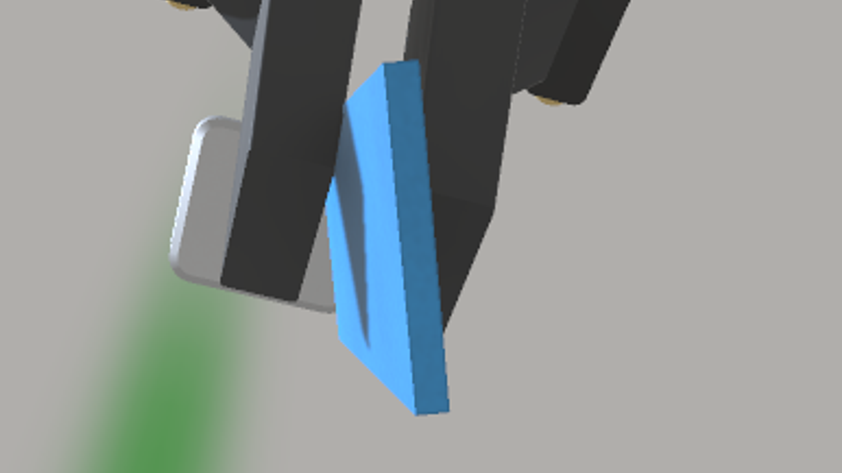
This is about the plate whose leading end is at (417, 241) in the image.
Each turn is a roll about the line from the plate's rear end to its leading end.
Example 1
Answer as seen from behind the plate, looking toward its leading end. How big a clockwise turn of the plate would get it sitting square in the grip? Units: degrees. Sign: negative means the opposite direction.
-18.7
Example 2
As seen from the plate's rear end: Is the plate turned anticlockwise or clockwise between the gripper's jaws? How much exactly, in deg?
18.7 degrees clockwise
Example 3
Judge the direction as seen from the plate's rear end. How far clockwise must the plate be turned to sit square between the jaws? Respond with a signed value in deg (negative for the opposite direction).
-18.7
